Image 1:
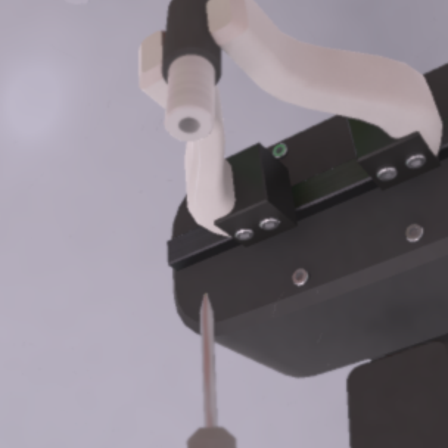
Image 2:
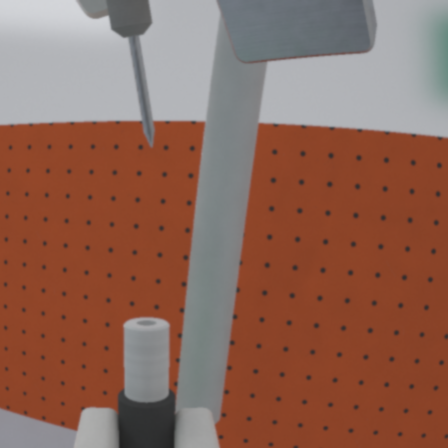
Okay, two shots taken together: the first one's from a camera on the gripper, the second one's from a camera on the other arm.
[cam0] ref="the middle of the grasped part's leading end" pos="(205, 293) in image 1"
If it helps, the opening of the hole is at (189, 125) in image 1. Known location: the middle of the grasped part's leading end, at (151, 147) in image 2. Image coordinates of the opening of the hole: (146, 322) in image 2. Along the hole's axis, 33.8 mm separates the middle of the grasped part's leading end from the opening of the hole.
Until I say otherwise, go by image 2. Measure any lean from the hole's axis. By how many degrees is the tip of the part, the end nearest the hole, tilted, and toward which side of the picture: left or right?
9° to the right
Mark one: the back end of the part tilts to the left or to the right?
left
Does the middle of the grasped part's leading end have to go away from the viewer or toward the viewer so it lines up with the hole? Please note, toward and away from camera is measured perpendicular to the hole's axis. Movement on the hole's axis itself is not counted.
away
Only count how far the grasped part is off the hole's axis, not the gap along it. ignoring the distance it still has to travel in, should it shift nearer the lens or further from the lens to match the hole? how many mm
further from the lens, 4.7 mm
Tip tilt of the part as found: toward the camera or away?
As found, the tip is tilted 18° away from the camera.
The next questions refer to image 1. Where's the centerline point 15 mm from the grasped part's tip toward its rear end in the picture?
(209, 391)
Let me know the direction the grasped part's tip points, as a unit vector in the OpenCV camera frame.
[-0.04, -0.94, 0.34]
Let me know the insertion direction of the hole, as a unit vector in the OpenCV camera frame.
[0.01, -0.77, 0.64]
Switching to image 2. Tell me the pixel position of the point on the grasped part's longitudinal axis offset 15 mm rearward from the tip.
(138, 65)
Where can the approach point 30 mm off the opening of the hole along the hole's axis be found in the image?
(146, 169)
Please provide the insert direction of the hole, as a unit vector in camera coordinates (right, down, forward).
[0.00, 1.00, 0.09]
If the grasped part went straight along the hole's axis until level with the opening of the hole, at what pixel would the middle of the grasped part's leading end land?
(151, 329)
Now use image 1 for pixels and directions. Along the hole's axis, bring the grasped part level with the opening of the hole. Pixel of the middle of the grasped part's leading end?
(208, 138)
